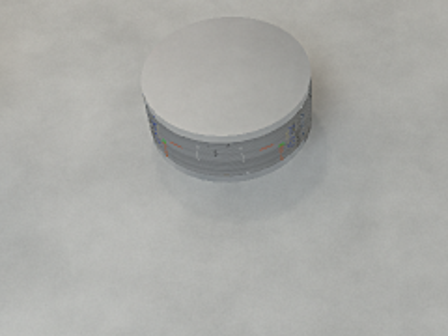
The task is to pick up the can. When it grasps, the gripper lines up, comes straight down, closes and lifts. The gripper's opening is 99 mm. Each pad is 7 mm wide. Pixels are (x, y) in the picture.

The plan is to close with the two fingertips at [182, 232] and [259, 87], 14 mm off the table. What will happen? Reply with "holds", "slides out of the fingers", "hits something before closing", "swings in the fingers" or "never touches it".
hits something before closing
